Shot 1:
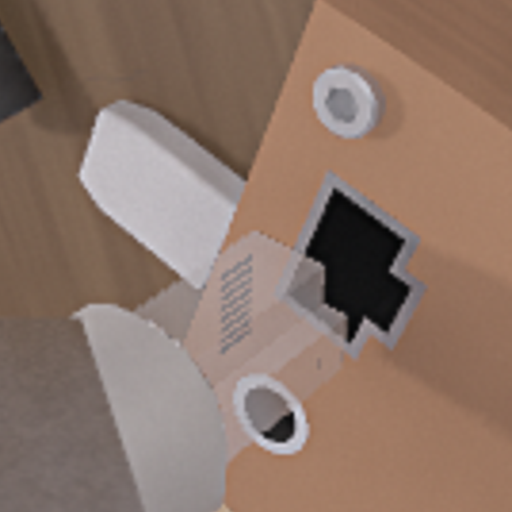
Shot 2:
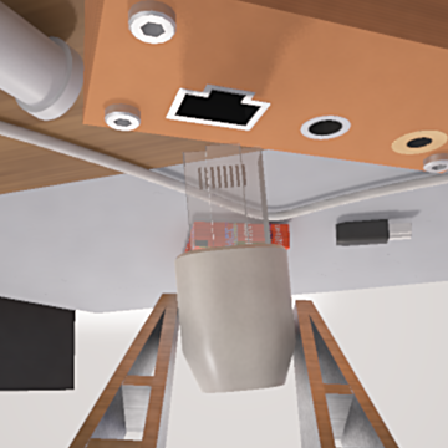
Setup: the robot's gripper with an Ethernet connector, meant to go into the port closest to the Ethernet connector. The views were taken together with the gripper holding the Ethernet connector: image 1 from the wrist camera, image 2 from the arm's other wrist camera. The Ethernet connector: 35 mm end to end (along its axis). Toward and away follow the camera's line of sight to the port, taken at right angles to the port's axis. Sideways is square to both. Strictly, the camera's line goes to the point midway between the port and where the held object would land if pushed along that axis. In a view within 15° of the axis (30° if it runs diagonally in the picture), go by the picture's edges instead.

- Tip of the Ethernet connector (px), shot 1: [288, 309]
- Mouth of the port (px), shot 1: [343, 267]
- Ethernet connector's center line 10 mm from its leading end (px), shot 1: [200, 375]
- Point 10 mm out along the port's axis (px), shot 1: [272, 324]
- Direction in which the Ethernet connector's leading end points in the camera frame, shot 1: [0.73, -0.52, 0.43]
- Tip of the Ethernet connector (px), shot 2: [221, 155]
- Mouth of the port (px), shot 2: [217, 110]
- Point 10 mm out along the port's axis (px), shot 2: [218, 173]
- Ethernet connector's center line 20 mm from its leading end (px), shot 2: [233, 286]
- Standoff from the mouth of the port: 7.1 mm
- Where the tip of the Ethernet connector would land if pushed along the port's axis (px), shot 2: [220, 112]
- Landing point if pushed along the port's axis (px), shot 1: [337, 270]
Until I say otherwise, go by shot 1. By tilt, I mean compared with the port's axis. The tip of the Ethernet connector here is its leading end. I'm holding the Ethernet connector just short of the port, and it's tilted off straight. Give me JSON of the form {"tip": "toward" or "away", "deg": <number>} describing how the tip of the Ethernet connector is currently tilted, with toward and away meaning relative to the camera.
{"tip": "toward", "deg": 6}
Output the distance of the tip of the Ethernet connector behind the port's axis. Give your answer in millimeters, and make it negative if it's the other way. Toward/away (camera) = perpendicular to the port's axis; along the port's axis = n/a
0.7
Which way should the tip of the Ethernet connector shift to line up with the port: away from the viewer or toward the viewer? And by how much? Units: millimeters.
Toward, 0.7 mm
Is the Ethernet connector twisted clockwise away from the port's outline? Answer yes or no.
No
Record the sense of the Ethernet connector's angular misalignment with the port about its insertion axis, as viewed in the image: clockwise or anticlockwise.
anticlockwise
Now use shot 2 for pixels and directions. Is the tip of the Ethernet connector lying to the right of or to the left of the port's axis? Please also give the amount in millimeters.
Right, 0.5 mm
